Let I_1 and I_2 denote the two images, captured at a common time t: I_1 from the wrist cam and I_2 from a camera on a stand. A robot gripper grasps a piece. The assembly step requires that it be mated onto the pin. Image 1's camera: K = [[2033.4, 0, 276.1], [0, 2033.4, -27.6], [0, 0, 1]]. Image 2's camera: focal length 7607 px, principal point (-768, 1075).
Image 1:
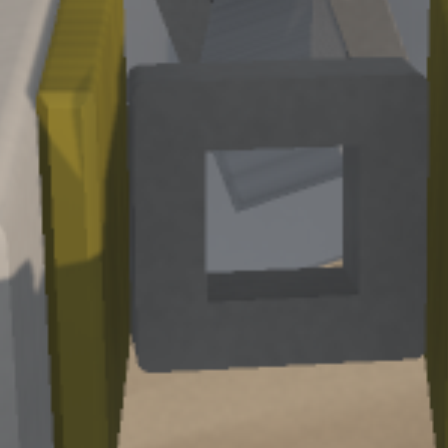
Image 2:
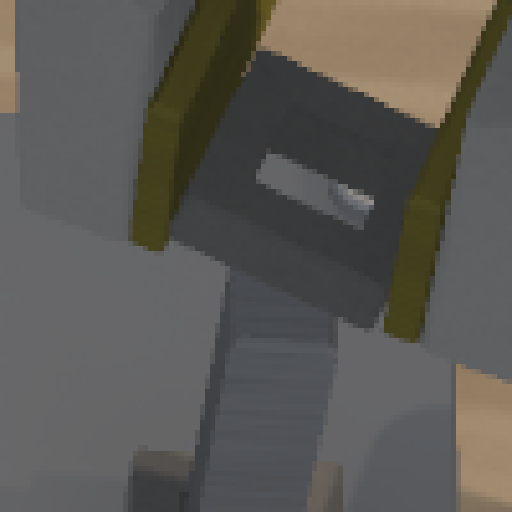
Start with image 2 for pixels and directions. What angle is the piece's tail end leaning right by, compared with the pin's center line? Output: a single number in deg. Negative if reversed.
10
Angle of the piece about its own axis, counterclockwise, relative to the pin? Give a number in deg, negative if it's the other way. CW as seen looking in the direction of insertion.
-20
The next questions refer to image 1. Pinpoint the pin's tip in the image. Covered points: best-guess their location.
(272, 139)
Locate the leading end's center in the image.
(269, 198)
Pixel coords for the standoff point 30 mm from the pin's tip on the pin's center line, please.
(256, 371)
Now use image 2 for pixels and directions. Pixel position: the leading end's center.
(303, 213)
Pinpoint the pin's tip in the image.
(284, 305)
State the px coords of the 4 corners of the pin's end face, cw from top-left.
(241, 269), (327, 274), (328, 341), (241, 336)
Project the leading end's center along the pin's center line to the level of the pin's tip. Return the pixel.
(284, 307)
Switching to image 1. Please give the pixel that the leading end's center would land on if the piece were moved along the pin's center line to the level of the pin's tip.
(273, 142)
